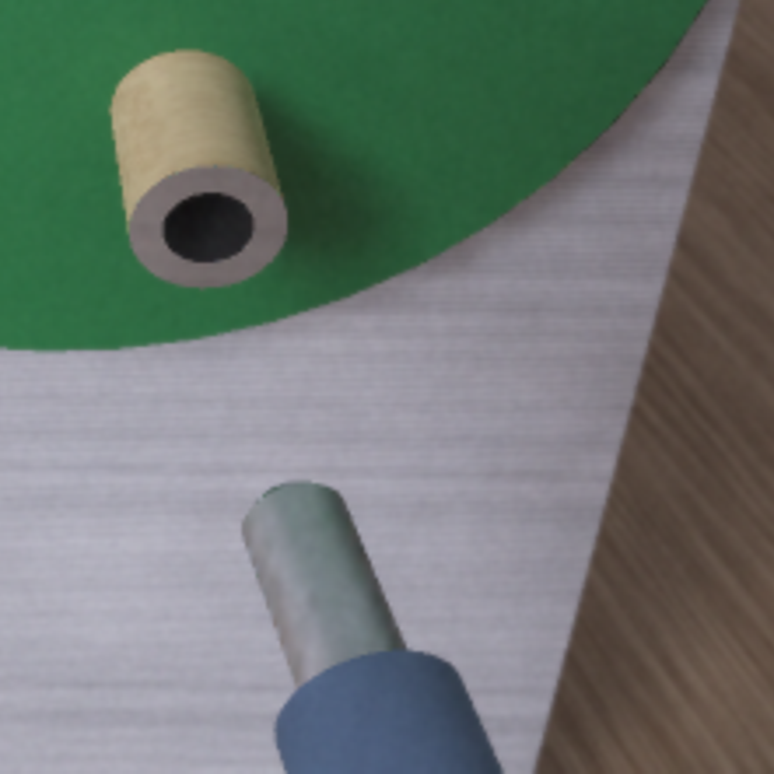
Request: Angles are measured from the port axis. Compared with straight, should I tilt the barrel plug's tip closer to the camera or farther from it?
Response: Farther from the camera.
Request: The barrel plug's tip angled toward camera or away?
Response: toward
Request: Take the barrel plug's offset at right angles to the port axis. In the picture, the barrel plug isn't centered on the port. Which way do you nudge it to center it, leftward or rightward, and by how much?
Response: Leftward, 1 mm
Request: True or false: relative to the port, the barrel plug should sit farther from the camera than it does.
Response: True
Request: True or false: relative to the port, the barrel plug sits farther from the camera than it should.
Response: False
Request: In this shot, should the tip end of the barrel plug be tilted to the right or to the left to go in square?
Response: It should be tilted to the right.
